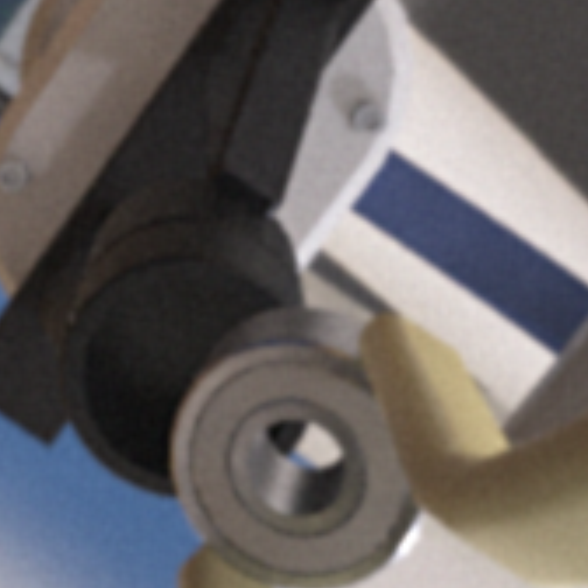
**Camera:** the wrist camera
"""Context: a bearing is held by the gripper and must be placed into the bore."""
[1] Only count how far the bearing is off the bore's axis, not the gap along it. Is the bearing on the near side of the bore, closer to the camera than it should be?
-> Yes
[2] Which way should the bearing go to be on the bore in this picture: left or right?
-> left
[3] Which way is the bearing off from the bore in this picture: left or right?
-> right
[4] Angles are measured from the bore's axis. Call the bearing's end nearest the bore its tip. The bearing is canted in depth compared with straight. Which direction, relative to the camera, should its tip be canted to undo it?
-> Toward the camera
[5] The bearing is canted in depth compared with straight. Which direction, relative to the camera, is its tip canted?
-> Away from the camera
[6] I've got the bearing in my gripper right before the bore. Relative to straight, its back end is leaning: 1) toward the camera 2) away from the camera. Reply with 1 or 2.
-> 1
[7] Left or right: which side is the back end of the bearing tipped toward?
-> Left
